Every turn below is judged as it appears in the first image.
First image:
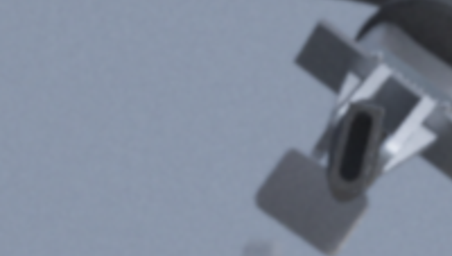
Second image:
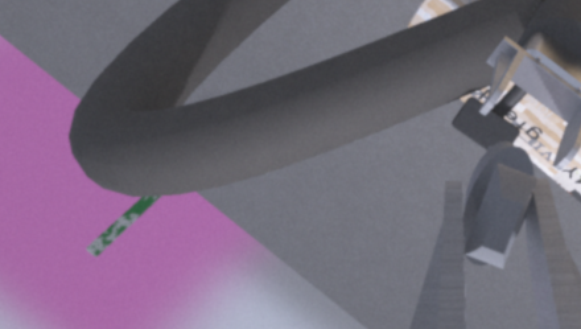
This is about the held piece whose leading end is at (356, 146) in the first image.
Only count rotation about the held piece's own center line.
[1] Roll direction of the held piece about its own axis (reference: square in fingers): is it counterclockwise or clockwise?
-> Counterclockwise
